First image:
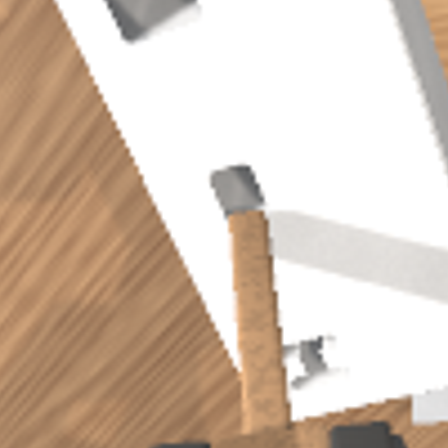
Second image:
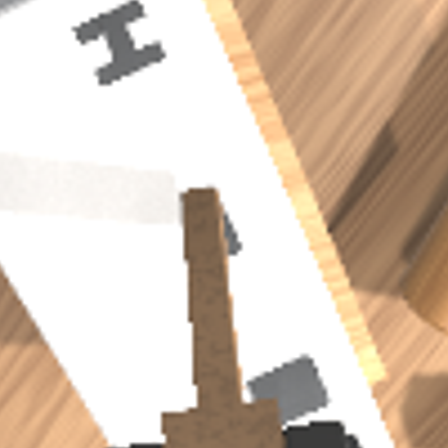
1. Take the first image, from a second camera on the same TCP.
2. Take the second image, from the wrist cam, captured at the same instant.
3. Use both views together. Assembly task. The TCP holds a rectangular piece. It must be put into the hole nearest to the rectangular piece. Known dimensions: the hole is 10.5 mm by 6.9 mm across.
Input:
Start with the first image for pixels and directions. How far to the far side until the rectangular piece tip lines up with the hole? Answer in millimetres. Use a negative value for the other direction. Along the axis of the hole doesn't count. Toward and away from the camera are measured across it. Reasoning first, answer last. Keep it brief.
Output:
The first image: tip at [250, 238], hole at [239, 195]
The second image: tip at [202, 214], hole at [211, 233]
Let g be the gap along the axis, d the offset away from the first image's camera, and s the offset to the right in the first image
s ≈ 2.5 mm
In the first image it looks 6.0 mm out along the axis: 0.55 g + 0.84 d - 0.01 s = 6.0
In the second image it looks -3.1 mm out along the axis: 0.51 g - 0.78 d - 0.35 s = -3.1
Solving: g = 3.3 mm, d = 5.0 mm
Final answer: -5.0

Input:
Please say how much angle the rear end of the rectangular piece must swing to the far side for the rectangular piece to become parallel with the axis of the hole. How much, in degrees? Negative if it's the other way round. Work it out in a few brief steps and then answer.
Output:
If it were straight, the rectangular piece would be seen about 35° from end-on
It's seen about 32° from end-on
Its rear end leans 35 - 32 = 3° to the near side, so its tip points to the far side
Final answer: 3

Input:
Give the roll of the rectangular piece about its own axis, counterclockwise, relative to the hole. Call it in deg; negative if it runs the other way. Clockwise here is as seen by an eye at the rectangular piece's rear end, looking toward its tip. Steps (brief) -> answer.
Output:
Across its tip, its midline runs from [231, 240] to [269, 236]
Matched to the hole, that would run from [232, 244] to [268, 231]
So it's rolled about 15° clockwise
Final answer: -15

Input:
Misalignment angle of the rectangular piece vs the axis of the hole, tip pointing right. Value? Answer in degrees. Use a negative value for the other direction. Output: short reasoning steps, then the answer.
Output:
Tip at [250, 238]
30 mm back along its center line: [262, 362]
If it were straight, that would be at [231, 370]
The difference has a component of 29.1 px right
At about 7.77 px/mm, that's 29.1 / 7.77 = 3.7 mm
Its rear end leans asin(3.7 / 30) = 7° that way, so its tip points left
Final answer: -7
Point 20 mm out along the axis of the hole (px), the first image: [226, 275]
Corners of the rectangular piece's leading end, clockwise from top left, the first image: [228, 213], [266, 209], [271, 261], [234, 265]
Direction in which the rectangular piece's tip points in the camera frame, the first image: [-0.06, -0.61, 0.79]
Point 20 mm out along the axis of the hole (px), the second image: [239, 303]
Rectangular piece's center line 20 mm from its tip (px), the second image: [210, 292]
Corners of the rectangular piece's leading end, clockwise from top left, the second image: [179, 190], [218, 185], [225, 238], [187, 243]
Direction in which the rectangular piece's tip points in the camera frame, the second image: [-0.06, -0.61, 0.79]
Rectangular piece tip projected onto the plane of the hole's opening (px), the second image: [198, 204]
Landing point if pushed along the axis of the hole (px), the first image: [251, 225]
